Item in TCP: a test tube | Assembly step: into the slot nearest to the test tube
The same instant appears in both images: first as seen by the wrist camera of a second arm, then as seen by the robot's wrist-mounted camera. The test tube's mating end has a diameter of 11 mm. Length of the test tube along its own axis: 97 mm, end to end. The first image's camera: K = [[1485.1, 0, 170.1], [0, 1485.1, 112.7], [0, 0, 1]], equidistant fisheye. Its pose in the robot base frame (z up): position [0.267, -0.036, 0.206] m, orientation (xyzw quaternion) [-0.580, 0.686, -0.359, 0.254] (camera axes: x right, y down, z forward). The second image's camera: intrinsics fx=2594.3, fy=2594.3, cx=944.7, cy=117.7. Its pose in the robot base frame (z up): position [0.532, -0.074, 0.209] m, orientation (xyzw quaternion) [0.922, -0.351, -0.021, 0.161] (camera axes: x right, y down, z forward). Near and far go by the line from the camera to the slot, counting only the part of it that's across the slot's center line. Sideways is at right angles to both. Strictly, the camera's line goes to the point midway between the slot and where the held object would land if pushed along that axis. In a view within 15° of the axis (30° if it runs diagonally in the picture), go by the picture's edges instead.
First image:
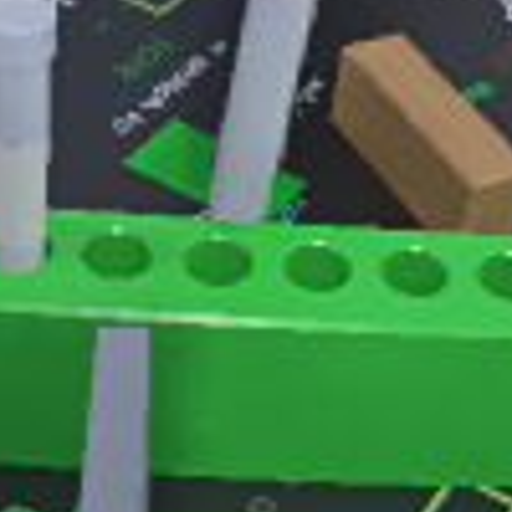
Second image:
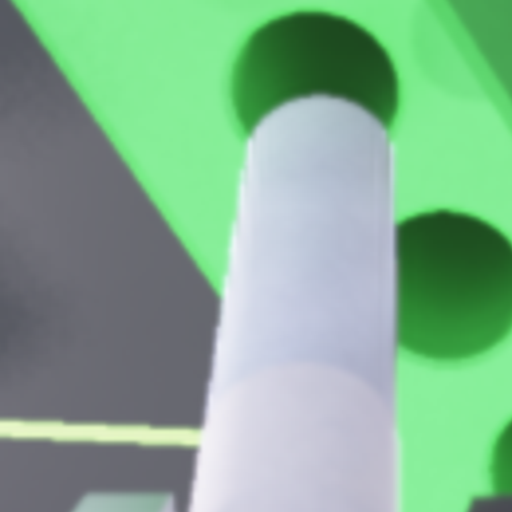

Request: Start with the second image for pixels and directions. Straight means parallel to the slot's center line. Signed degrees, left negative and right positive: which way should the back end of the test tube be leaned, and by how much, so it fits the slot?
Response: -7°

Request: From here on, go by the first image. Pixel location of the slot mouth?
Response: (217,259)

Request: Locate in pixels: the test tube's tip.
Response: (236,208)

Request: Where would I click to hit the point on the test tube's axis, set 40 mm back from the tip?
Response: (276,22)

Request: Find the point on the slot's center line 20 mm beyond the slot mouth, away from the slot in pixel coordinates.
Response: (227,180)

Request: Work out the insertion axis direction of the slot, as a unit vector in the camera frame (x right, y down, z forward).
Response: [-0.07, 0.79, 0.61]

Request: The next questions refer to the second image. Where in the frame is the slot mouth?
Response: (314,92)

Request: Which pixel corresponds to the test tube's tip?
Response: (321,162)

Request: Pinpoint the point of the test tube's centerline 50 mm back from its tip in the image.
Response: (299,465)

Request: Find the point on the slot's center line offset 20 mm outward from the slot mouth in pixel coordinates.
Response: (270,177)

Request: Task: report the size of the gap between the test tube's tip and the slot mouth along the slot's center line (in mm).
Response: 12.4 mm

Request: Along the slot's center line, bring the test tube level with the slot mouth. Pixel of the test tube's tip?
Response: (344,110)

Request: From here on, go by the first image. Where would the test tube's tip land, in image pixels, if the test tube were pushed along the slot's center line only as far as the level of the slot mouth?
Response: (230,256)
